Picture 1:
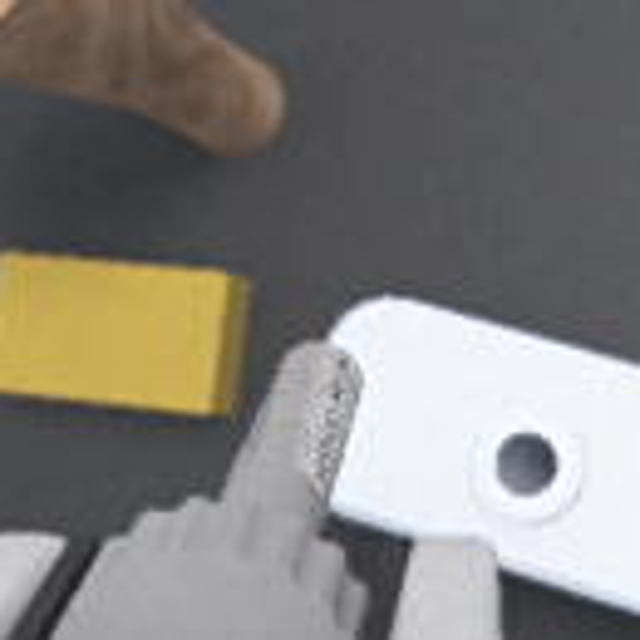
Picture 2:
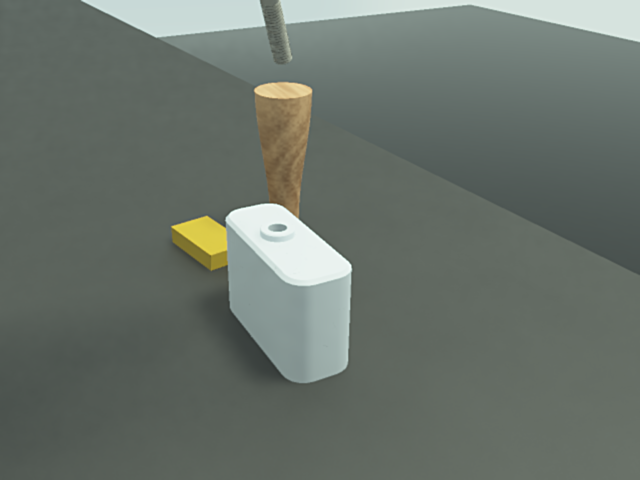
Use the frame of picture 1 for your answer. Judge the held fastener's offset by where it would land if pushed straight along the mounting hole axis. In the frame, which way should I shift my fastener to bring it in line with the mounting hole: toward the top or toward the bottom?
bottom
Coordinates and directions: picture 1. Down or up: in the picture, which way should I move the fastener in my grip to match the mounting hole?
down
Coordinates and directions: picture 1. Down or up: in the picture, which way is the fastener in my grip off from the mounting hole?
up
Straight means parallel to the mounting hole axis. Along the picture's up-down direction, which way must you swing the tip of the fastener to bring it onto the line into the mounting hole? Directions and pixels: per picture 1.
Downward
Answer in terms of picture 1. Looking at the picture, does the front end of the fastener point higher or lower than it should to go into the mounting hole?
higher
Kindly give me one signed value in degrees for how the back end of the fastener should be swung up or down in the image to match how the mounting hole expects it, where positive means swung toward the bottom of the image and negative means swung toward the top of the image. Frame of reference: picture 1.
-25°
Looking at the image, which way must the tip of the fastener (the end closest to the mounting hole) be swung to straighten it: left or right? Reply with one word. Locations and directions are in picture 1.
right
